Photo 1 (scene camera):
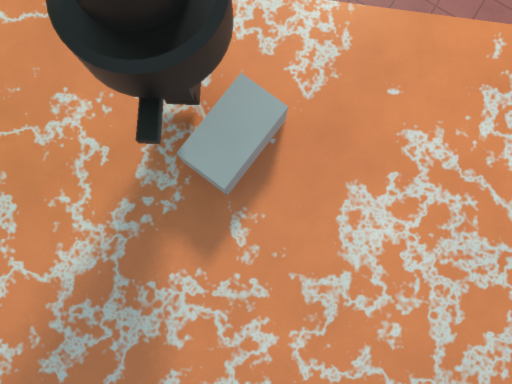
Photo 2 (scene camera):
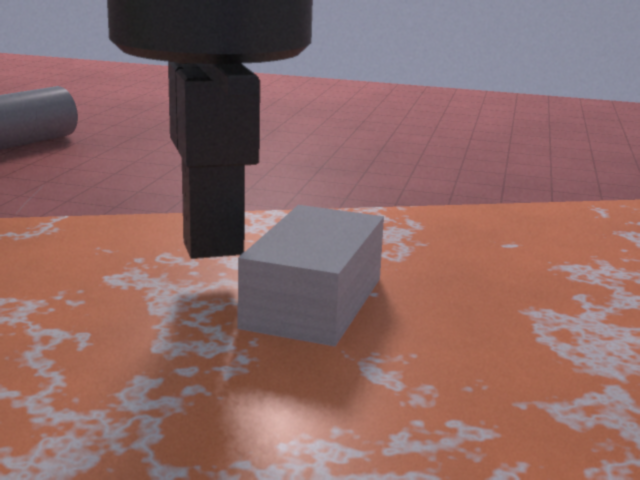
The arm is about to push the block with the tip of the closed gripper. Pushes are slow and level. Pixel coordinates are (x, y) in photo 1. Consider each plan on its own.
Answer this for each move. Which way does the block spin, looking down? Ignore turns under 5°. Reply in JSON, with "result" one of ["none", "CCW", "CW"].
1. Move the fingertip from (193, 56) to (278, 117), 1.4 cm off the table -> {"result": "CW"}
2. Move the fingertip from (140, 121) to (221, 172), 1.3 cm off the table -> {"result": "CCW"}
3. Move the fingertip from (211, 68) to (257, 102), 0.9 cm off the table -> {"result": "CW"}
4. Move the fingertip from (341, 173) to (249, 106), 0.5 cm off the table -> {"result": "CCW"}
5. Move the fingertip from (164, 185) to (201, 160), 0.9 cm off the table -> {"result": "none"}
